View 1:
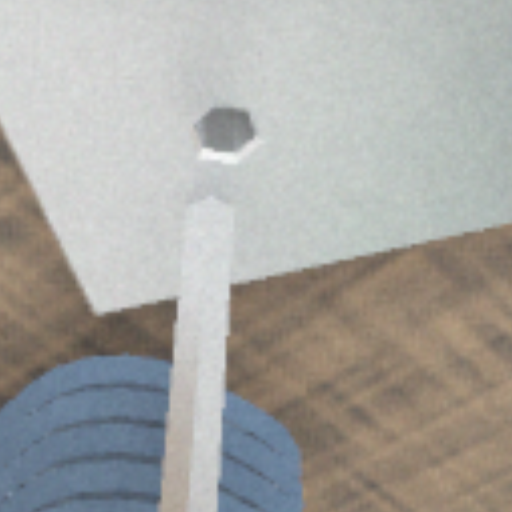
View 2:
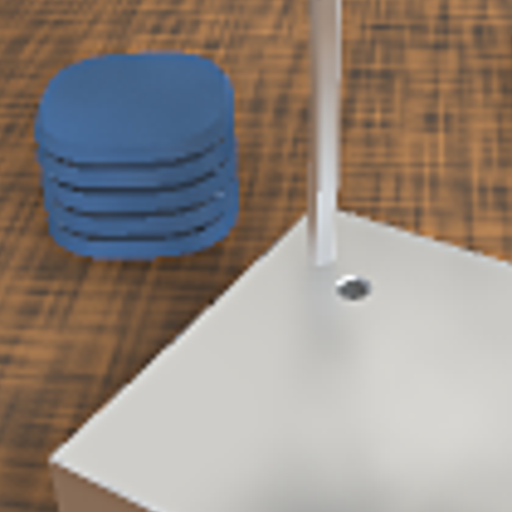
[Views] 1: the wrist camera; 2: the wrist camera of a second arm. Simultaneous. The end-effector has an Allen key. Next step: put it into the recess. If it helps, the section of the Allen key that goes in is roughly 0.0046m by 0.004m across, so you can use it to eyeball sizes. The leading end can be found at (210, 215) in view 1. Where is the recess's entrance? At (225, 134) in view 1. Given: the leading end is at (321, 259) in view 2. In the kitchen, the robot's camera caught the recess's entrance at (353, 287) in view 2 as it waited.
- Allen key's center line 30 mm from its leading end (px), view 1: (190, 488)
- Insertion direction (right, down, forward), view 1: [0.02, -0.71, 0.70]
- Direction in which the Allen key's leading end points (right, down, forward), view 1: [0.08, -0.72, 0.69]
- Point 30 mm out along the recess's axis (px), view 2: (354, 117)
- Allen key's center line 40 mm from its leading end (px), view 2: (325, 23)
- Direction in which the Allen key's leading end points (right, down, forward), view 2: [0.02, 0.91, 0.41]
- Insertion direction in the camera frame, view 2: [0.05, 0.89, 0.45]
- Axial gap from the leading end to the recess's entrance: 0 mm
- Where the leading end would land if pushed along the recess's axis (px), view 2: (321, 260)
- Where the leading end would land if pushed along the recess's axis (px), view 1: (210, 213)
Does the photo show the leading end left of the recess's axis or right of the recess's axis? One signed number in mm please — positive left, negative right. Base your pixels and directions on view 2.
5
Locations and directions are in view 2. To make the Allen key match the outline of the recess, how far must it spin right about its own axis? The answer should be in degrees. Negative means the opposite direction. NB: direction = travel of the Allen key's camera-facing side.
18
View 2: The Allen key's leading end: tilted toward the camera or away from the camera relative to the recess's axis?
Toward
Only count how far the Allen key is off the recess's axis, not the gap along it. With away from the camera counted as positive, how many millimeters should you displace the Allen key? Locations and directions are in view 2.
-7 mm
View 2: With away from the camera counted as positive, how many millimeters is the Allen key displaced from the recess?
7 mm
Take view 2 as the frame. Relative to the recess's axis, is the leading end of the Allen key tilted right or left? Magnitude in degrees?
Left, 1 degree
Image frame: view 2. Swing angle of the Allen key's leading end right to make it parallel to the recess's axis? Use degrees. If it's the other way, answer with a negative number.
1
